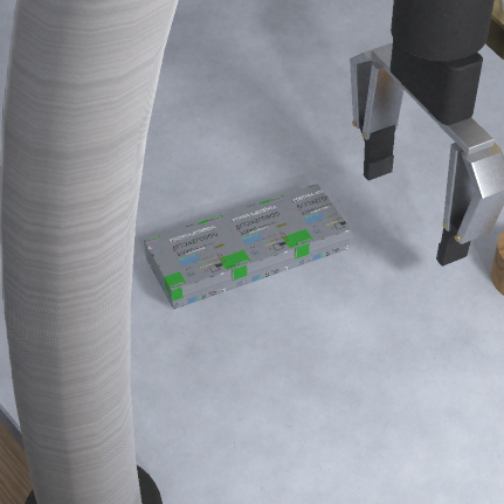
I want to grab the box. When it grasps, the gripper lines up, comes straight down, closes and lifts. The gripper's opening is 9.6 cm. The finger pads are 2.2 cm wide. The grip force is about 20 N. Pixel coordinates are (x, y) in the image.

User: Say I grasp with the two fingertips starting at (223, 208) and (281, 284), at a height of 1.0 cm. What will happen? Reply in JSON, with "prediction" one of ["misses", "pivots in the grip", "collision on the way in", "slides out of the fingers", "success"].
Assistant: {"prediction": "success"}
